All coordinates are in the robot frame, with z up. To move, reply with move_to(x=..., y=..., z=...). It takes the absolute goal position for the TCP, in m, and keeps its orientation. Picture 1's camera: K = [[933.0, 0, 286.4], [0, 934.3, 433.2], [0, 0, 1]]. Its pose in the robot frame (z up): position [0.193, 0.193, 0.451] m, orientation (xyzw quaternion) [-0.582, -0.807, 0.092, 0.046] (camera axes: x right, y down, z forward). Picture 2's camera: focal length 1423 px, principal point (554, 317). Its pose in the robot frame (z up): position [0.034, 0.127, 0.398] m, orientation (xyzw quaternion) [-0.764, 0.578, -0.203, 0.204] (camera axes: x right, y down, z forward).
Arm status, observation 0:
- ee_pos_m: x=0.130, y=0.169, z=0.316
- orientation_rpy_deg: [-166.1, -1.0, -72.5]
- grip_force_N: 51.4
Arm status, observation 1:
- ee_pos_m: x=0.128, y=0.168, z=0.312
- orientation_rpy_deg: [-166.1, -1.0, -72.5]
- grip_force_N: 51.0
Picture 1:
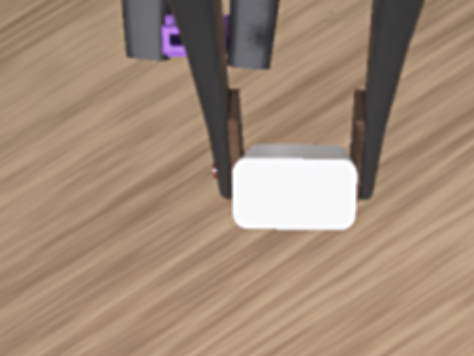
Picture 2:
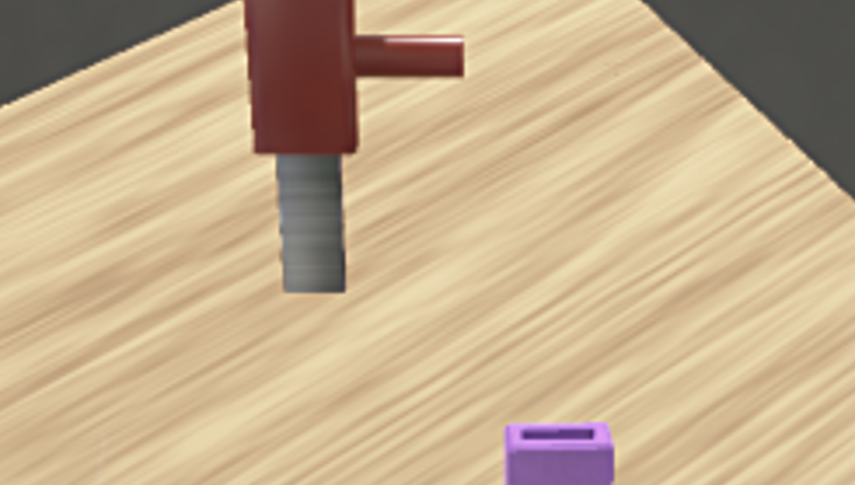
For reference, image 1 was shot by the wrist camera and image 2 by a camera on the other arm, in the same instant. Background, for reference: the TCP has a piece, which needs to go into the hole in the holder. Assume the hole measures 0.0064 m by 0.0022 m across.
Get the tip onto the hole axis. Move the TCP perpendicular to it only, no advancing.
move_to(x=0.119, y=0.142, z=0.325)
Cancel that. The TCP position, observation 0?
x=0.130, y=0.169, z=0.316
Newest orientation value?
[-166.1, -1.0, -72.5]
